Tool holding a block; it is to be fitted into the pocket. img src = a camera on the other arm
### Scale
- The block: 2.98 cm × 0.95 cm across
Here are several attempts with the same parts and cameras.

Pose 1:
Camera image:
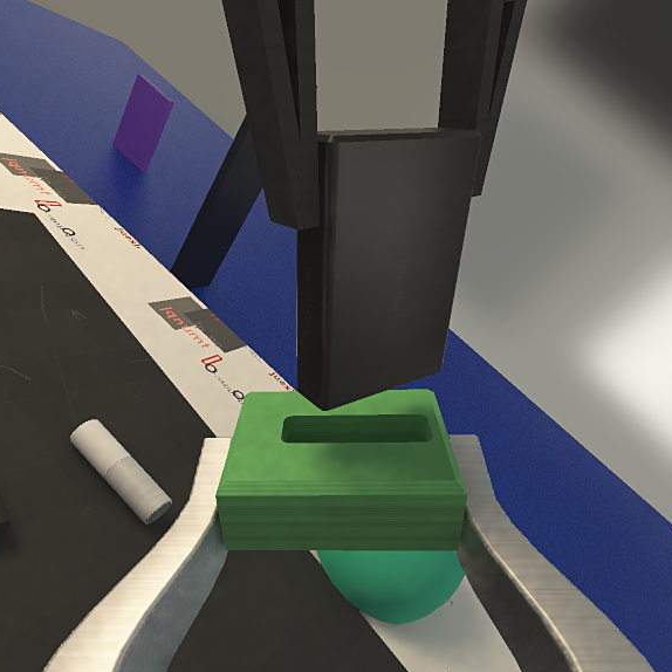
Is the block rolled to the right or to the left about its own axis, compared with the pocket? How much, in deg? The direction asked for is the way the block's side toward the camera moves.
right, 36°
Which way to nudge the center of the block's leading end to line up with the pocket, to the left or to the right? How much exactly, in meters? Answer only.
left, 0.003 m
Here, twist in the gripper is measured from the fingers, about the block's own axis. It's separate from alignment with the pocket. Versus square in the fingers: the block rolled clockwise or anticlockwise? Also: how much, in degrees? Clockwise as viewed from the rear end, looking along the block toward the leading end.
0°
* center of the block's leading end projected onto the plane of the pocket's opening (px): [370, 428]
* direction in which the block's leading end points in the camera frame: [-0.01, 0.84, 0.55]
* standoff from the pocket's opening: 0.011 m

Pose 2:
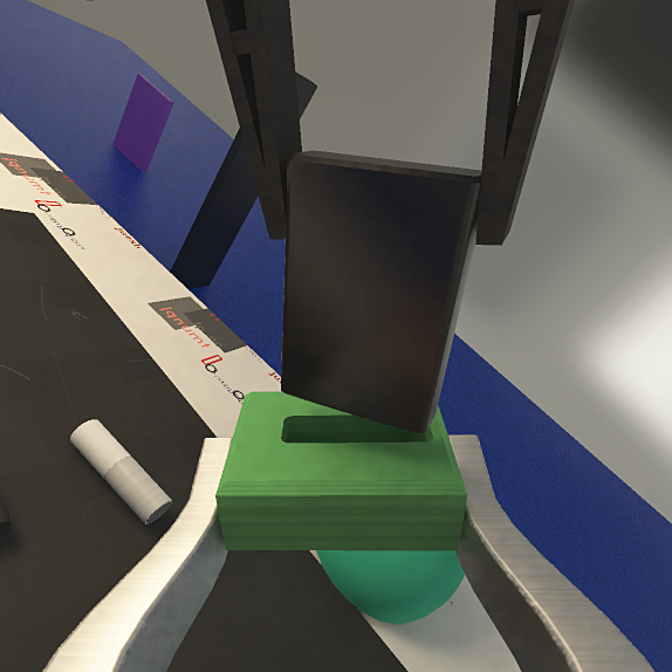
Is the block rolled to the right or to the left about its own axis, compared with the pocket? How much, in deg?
left, 24°
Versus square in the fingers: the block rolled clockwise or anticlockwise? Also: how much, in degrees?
0°
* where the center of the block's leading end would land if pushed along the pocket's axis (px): [355, 433]
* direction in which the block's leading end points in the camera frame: [-0.06, 0.83, 0.55]
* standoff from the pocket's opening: 0.007 m
